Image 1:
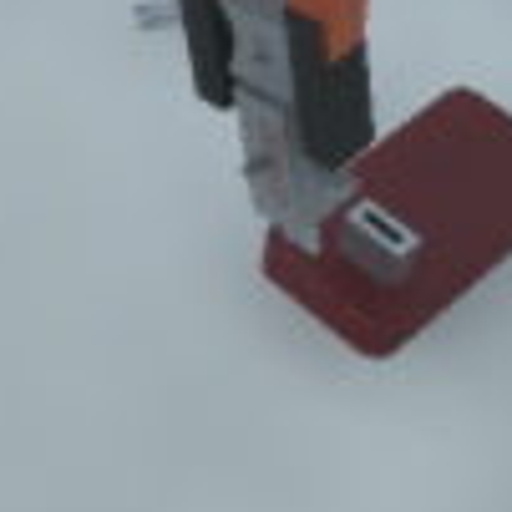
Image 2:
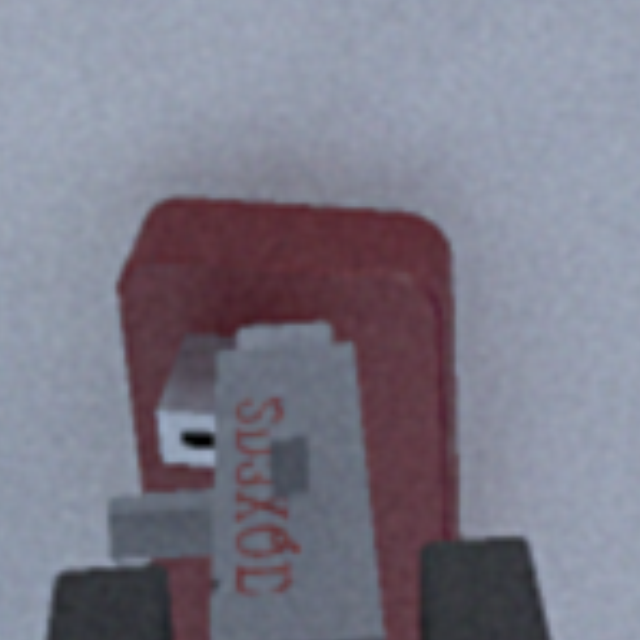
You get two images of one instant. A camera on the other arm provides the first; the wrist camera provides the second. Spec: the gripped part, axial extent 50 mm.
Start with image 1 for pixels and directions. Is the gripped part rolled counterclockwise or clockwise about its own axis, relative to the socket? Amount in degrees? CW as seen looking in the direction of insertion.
1 degree clockwise
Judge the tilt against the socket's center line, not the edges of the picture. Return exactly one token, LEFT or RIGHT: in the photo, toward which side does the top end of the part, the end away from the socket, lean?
LEFT
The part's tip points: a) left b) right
b
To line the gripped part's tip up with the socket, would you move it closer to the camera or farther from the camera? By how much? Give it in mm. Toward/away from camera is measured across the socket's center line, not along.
8.9 mm farther
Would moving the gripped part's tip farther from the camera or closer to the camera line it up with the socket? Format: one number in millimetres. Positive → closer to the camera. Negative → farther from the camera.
-8.9
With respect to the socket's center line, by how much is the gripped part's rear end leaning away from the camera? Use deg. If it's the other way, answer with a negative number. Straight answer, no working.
+2
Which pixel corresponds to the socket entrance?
[383, 227]
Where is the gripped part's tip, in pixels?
[302, 242]
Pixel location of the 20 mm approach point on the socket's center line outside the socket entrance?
[405, 149]
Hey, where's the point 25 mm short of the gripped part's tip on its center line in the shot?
[286, 131]
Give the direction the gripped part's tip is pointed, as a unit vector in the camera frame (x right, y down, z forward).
[0.20, 0.69, 0.69]
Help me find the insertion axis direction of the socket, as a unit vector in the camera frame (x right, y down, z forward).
[-0.02, 0.62, 0.78]
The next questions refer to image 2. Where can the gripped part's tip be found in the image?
[284, 332]
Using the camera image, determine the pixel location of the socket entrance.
[228, 442]
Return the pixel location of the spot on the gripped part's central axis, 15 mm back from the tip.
[289, 466]
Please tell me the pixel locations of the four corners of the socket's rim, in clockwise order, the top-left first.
[179, 428], [275, 437], [276, 456], [181, 447]
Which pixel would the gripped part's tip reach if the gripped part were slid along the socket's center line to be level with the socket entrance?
[288, 316]
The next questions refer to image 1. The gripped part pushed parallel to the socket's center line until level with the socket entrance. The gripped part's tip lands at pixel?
[300, 249]
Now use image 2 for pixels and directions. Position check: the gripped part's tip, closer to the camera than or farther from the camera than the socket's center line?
Closer
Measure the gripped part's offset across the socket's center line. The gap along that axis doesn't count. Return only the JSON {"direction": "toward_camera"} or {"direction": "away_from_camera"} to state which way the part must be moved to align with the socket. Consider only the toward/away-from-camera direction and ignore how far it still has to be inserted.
{"direction": "away_from_camera"}
